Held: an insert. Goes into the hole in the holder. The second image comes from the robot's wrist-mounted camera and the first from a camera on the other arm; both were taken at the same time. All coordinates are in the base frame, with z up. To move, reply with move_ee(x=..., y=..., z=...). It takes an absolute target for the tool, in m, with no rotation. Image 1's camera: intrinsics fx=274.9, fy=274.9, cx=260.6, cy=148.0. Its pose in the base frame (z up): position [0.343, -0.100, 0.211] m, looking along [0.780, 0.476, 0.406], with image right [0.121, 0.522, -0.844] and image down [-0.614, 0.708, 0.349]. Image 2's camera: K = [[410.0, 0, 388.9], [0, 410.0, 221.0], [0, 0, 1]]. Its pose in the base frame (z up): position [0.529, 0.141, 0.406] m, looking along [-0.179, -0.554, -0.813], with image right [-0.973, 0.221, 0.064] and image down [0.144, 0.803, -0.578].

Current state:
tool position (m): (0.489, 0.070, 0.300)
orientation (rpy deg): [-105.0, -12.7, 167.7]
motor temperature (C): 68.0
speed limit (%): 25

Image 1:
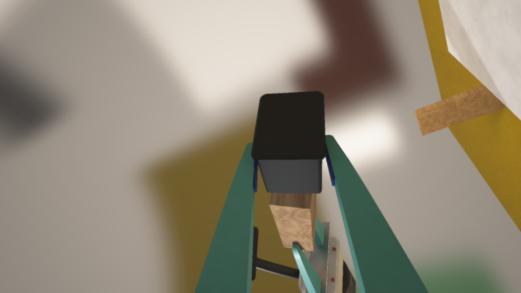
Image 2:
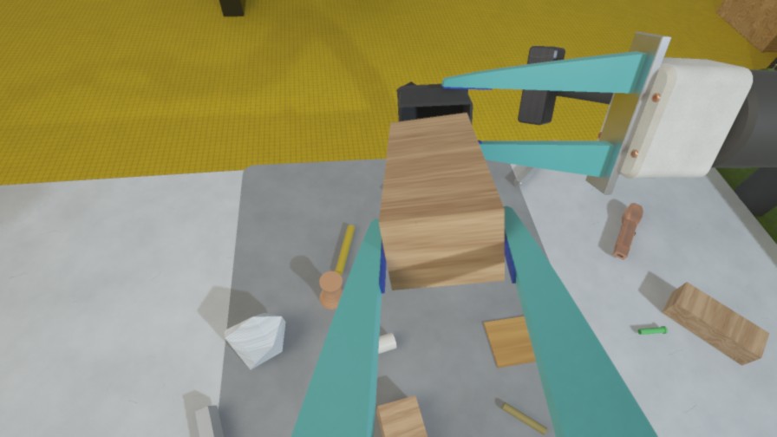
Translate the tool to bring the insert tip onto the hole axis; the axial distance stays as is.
move_ee(x=0.485, y=0.072, z=0.297)
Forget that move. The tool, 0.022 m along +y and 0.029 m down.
move_ee(x=0.489, y=0.092, z=0.271)
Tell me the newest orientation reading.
[-105.0, -12.7, 167.7]
